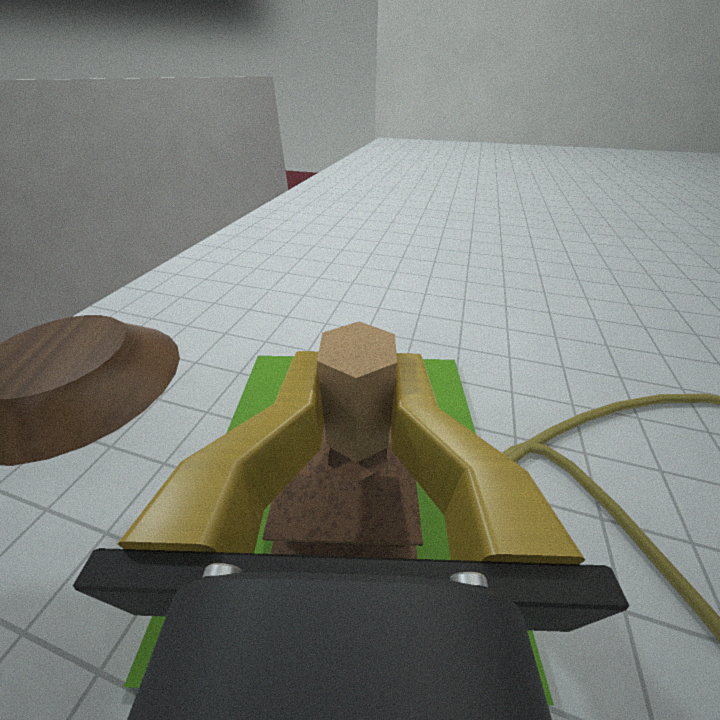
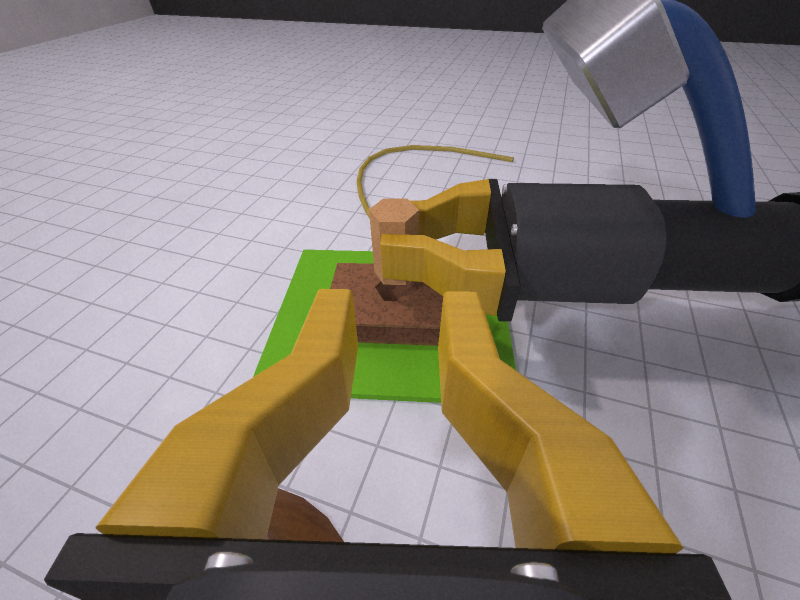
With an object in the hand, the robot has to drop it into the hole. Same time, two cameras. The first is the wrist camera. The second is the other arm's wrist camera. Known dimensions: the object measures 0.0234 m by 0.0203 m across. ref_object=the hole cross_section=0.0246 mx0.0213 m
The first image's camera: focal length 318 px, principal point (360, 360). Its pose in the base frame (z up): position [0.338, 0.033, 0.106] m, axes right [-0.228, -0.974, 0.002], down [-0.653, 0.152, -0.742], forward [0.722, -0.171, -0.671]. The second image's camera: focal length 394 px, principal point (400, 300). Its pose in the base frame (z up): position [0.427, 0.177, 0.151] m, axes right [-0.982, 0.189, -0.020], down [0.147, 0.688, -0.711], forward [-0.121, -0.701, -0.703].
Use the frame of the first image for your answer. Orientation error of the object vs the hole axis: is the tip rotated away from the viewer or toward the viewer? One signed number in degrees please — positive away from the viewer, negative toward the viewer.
0
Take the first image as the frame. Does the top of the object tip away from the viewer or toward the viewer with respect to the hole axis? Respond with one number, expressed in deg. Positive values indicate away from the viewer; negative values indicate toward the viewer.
0
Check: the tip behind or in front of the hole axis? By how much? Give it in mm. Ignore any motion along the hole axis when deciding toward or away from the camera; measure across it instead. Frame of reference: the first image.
0 mm
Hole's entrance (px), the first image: (358, 450)
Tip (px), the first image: (358, 431)
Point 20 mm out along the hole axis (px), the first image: (358, 416)
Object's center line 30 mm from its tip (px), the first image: (357, 369)
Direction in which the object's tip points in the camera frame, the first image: [0.00, 0.74, 0.67]
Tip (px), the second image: (396, 272)
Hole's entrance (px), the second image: (396, 287)
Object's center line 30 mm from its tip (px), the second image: (394, 224)
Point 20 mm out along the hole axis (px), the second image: (395, 259)
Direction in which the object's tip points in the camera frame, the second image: [0.02, 0.71, 0.70]
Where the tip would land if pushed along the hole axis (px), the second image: (396, 287)
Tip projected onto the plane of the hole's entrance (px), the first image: (358, 450)
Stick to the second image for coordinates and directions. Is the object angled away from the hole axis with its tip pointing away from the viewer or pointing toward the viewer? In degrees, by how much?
0 degrees
